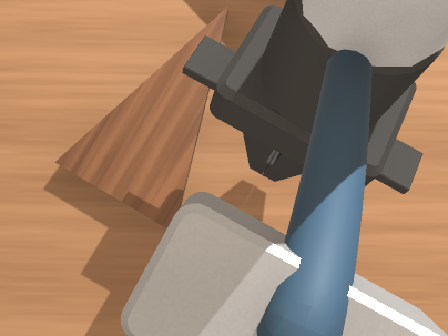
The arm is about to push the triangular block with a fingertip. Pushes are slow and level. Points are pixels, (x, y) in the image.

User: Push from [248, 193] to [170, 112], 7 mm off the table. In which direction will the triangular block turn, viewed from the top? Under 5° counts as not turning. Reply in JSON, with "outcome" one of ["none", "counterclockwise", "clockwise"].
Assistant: {"outcome": "counterclockwise"}
